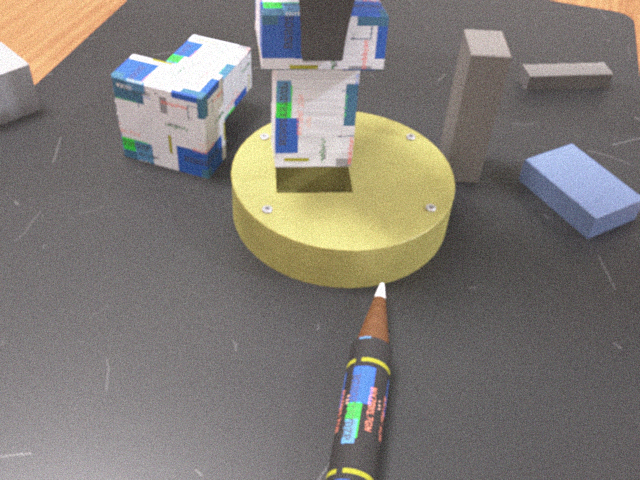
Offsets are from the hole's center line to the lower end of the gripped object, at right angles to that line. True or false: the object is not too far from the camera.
False
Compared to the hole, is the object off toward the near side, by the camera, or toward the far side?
Toward the far side, 5.4 mm.
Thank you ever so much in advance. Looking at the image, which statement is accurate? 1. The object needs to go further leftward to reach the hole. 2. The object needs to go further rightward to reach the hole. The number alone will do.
2
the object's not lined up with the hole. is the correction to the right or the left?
to the right
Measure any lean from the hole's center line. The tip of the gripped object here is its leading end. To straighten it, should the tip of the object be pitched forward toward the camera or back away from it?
The tip should be pitched back away from the camera.
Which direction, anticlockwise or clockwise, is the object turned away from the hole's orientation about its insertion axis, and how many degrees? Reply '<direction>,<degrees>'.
anticlockwise,2
